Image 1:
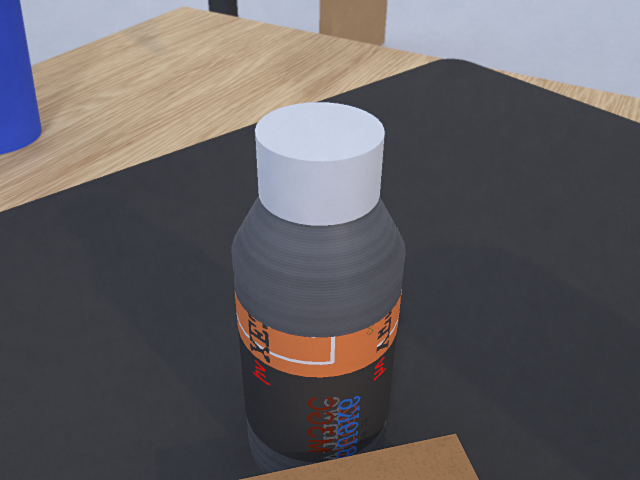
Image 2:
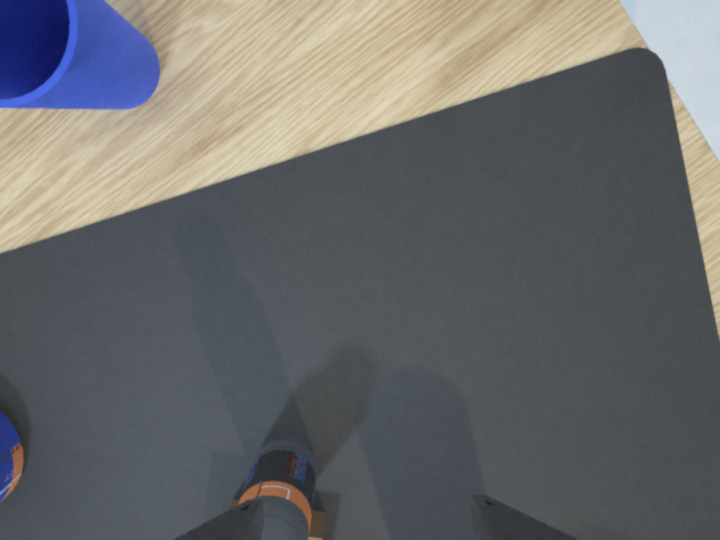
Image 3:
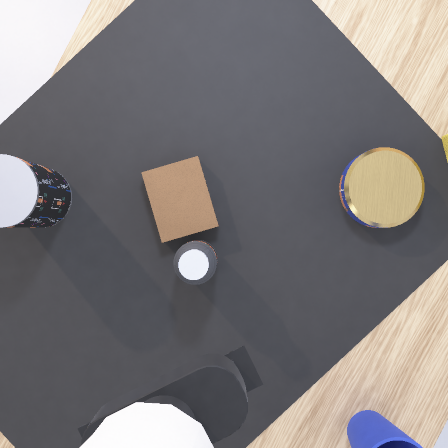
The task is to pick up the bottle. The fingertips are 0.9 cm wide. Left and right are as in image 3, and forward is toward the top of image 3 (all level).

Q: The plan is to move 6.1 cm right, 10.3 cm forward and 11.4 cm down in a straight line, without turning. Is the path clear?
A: No
